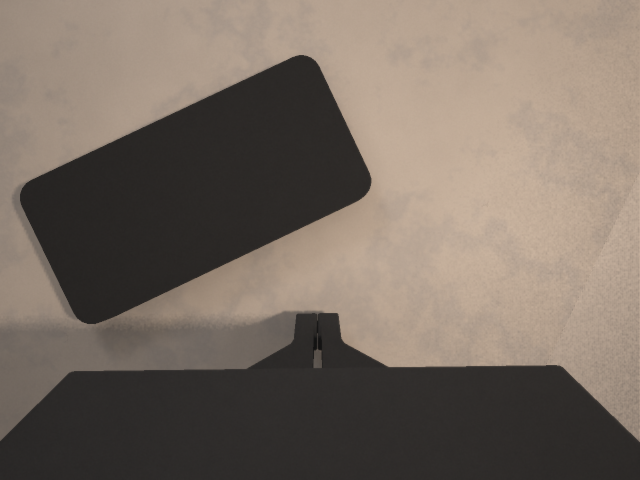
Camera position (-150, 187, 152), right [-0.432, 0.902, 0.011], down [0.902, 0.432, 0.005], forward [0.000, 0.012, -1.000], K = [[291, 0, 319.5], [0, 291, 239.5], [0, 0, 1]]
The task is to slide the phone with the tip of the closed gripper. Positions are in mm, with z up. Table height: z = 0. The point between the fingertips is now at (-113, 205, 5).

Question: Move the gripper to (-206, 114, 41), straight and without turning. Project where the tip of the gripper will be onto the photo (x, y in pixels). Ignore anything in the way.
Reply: (205, 22)

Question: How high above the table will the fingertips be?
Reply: 41 mm

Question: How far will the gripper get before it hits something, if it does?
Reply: All the way

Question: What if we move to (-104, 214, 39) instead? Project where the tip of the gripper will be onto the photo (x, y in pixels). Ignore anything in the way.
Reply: (326, 373)

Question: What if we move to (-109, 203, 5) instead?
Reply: (309, 324)

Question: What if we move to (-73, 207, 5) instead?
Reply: (286, 391)
